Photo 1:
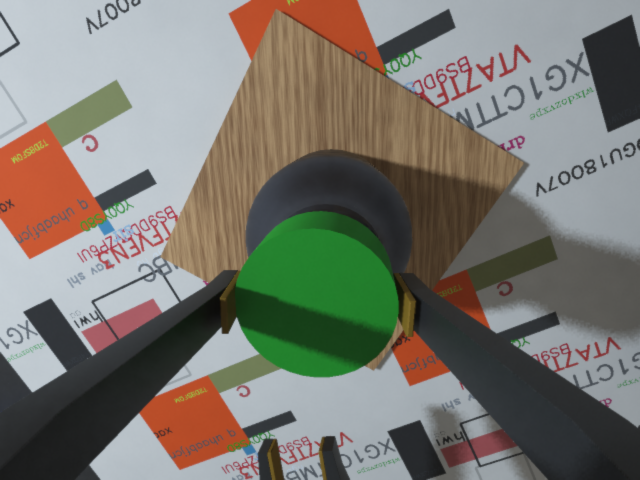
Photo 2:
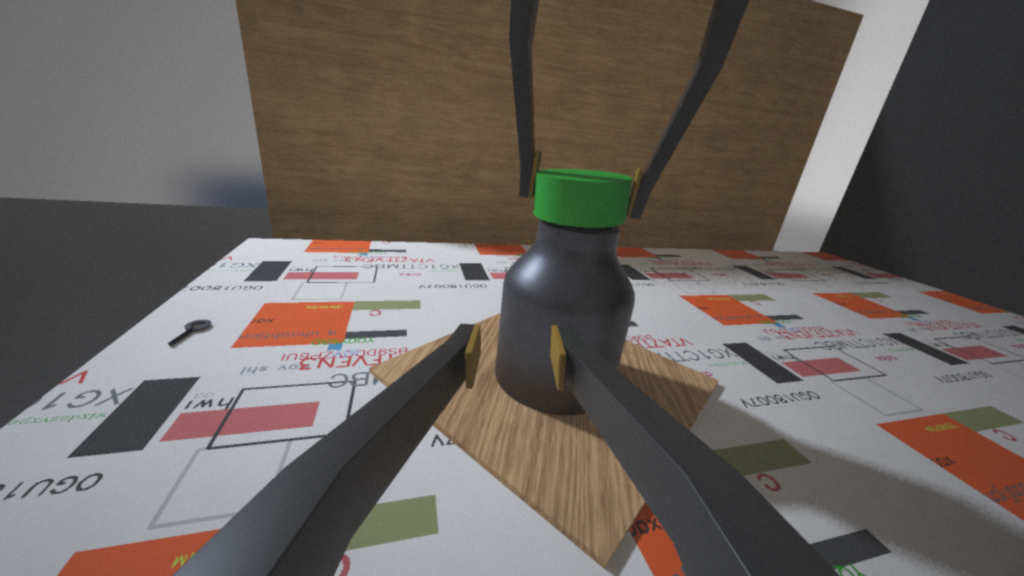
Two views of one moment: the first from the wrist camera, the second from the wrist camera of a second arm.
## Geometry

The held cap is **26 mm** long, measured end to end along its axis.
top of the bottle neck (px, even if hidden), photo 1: (324, 270)
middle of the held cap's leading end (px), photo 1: (321, 279)
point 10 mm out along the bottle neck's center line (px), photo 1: (323, 278)
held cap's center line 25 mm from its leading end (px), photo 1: (315, 306)
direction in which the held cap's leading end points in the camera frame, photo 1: [0.10, -0.30, 0.95]
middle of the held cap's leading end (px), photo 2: (578, 215)
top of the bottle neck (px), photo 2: (579, 221)
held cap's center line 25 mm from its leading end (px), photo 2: (583, 176)
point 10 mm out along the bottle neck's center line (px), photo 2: (582, 207)
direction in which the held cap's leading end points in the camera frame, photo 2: [-0.05, 0.91, 0.41]
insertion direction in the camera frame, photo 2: [-0.10, 0.91, 0.39]
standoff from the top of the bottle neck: 4 mm
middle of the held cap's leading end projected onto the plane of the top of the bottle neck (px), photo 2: (577, 222)
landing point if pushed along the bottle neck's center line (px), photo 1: (322, 275)

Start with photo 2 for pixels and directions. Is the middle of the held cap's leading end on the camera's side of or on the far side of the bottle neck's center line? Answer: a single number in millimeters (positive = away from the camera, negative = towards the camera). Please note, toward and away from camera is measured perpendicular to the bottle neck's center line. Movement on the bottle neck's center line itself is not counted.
-2

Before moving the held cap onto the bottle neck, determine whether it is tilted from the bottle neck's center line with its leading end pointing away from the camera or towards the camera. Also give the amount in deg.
away, 1.7°

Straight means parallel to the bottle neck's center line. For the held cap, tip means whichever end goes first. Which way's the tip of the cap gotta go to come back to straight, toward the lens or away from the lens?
Toward

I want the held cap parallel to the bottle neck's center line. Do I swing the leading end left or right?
left

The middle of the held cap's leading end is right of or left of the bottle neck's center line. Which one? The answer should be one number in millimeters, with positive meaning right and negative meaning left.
-1

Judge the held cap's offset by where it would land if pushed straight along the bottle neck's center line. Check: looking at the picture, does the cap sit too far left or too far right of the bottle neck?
Too far left

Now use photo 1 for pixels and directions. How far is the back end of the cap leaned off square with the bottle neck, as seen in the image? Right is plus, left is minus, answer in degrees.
-2.8°

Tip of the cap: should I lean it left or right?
Left.
